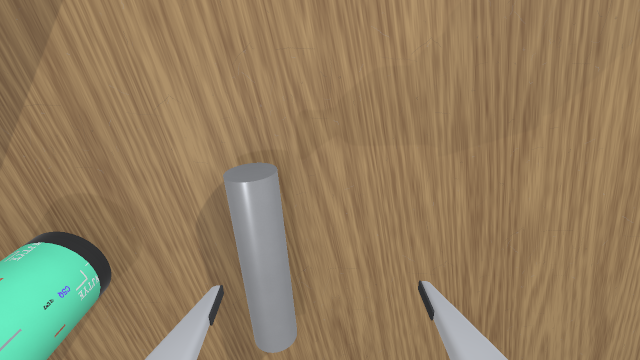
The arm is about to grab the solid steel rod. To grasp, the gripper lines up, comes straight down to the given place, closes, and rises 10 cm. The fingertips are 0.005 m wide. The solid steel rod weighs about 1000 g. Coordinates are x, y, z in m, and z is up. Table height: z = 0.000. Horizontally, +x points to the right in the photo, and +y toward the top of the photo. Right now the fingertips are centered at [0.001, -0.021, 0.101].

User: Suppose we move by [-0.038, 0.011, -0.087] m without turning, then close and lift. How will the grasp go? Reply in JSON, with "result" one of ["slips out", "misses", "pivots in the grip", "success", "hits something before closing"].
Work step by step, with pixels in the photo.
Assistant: Open fingertips: [198, 186] and [326, 183]
Their height above the table: 0.014 m
Way in: clear.
The fingers overlap it by 0.021 m from their tips.
Width at the pads: 0.033 m
Once gripped, the pads press on it head-on.
Weight: about 1000 g
Center of mass: [264, 262], 0.060 m horizontally from the middle of where it's gripped
That's more twist than the pads can resist.
Answer: {"result": "pivots in the grip"}
